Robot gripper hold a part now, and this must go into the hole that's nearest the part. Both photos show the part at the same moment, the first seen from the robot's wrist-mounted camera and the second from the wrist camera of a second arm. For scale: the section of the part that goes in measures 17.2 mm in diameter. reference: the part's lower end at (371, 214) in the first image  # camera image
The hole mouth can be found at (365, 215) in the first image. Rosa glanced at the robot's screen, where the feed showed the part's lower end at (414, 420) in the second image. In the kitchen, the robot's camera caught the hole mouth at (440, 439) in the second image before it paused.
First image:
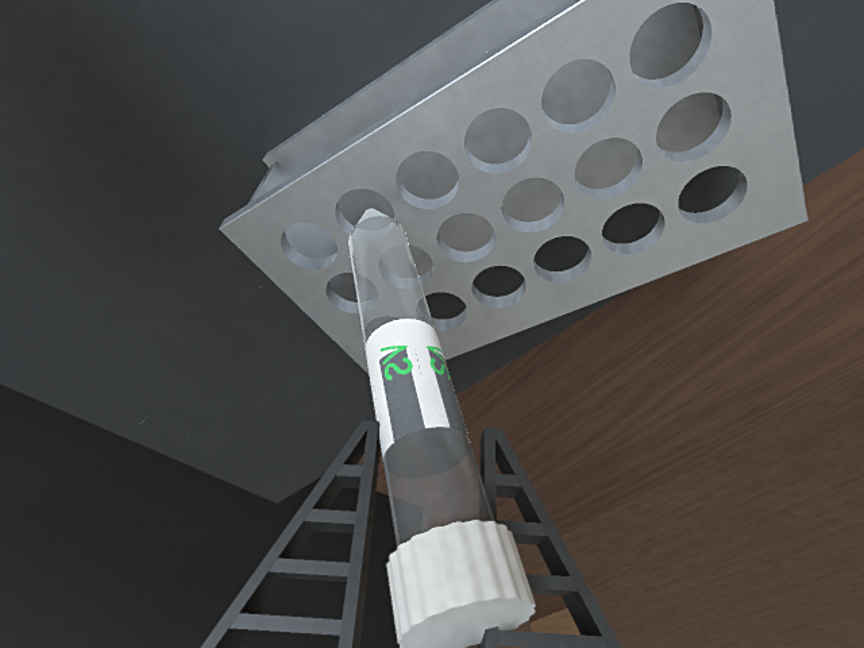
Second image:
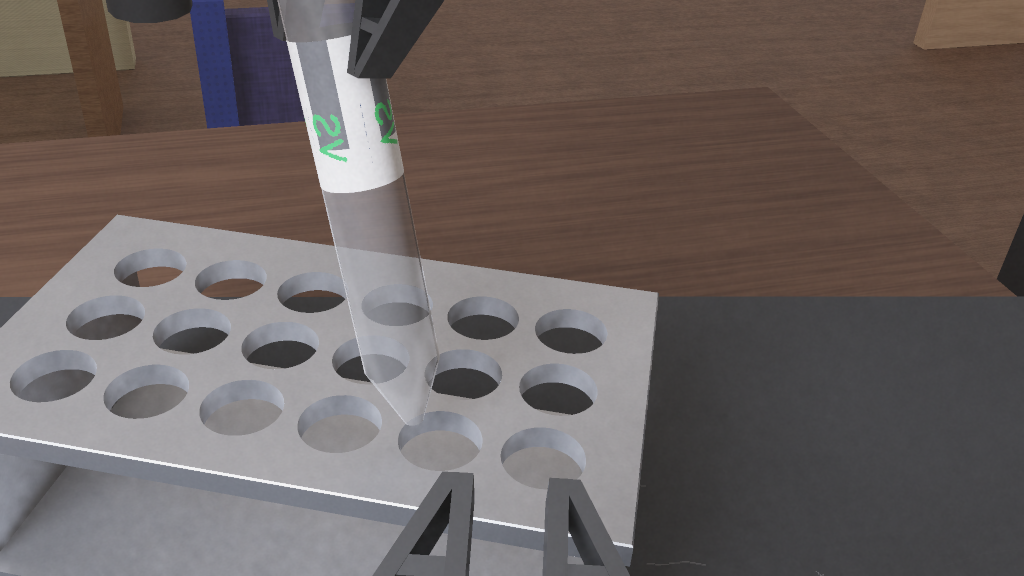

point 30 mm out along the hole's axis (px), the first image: (350, 270)
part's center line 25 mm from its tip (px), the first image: (382, 260)
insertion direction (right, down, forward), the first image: [0.05, -0.68, 0.73]
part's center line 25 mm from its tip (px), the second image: (393, 325)
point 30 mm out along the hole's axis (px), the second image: (441, 340)
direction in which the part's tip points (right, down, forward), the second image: [0.14, 0.90, 0.42]
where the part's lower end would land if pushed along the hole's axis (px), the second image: (414, 443)
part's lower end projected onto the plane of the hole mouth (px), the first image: (374, 202)

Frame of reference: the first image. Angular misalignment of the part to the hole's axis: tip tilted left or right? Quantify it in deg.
14.0 deg left

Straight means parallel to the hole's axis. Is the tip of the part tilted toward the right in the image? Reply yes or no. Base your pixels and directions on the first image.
no

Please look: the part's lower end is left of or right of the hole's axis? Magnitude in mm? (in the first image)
1.8 mm right

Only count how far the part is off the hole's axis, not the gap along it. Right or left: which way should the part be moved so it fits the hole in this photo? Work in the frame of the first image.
left

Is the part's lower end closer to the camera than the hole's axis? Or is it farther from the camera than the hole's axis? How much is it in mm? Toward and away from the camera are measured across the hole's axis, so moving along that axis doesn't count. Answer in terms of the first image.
5.9 mm closer

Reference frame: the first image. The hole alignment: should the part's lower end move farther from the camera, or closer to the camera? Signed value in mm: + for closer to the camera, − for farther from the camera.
-5.9
